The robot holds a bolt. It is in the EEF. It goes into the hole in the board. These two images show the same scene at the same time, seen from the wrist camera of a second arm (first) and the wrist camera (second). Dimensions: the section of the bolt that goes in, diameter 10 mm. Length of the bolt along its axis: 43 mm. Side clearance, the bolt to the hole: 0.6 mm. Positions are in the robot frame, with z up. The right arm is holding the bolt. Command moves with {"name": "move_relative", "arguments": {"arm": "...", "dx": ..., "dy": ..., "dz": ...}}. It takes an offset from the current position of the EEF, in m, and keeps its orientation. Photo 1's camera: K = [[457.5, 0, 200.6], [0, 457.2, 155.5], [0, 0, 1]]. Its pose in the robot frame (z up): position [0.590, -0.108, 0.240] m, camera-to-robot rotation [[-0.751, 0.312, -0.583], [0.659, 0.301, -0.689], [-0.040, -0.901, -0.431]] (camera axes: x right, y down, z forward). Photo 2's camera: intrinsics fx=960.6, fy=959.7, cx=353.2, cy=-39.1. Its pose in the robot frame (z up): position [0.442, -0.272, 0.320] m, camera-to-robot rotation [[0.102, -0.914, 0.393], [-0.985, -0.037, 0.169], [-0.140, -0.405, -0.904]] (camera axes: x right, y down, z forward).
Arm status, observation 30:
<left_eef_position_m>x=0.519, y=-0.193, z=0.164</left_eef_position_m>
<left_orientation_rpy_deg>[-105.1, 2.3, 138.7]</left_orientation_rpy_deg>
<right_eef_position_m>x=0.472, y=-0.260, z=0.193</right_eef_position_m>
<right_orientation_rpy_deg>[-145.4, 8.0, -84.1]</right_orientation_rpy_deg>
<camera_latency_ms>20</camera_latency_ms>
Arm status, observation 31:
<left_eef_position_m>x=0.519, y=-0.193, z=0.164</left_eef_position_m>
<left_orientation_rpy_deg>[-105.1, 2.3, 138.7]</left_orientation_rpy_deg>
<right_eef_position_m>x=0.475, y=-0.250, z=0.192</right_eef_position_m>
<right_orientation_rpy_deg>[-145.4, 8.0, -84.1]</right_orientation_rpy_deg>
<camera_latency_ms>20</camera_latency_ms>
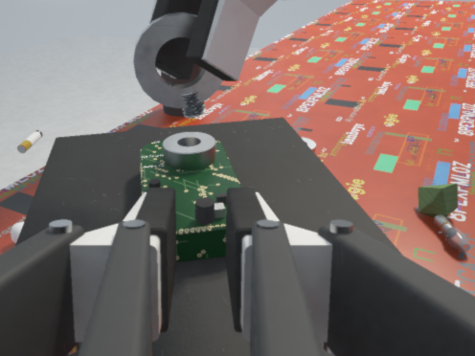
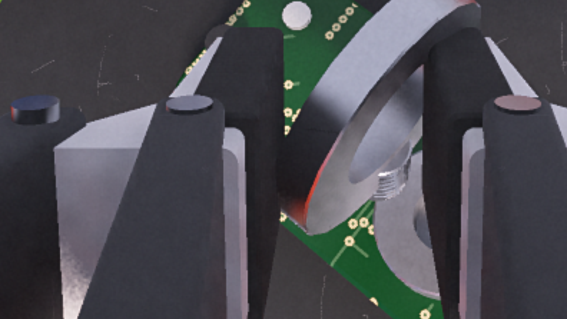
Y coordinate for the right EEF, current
-0.250
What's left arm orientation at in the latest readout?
[-105.1, 2.3, 138.7]
